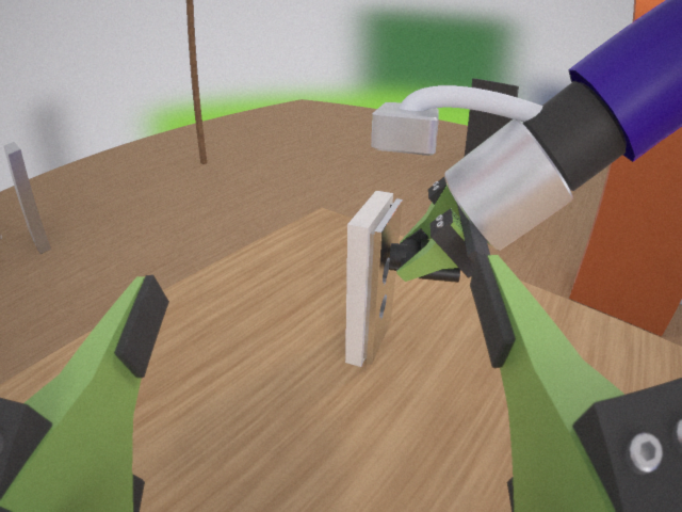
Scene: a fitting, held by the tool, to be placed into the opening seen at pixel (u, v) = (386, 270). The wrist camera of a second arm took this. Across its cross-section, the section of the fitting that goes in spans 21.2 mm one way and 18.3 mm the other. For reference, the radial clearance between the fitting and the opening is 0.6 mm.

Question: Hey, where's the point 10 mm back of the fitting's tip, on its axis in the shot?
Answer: (403, 256)

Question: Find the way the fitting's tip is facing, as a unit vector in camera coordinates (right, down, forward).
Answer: [-0.98, -0.10, 0.15]

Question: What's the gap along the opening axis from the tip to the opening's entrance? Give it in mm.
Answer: 1.9 mm

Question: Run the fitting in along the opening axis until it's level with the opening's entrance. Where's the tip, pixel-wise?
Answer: (387, 254)

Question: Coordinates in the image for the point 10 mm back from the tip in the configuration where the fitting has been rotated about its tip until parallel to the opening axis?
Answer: (403, 258)

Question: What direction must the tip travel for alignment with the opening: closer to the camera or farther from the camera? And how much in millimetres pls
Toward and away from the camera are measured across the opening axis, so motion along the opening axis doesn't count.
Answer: Unclear from this view: somewhere between 5.0 mm closer and 12.0 mm farther. I'd look again from closer, or from another side.

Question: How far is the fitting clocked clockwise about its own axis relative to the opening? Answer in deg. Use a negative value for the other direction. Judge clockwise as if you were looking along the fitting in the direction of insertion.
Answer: -7

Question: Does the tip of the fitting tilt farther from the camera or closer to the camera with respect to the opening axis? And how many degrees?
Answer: closer, 10 degrees

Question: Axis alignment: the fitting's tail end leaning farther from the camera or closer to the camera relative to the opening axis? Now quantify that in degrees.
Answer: farther, 10 degrees

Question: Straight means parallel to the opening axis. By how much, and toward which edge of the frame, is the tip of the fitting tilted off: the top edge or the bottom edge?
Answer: 6° toward the bottom edge

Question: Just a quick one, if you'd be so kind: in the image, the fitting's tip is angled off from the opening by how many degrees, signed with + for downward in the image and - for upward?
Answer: +6°
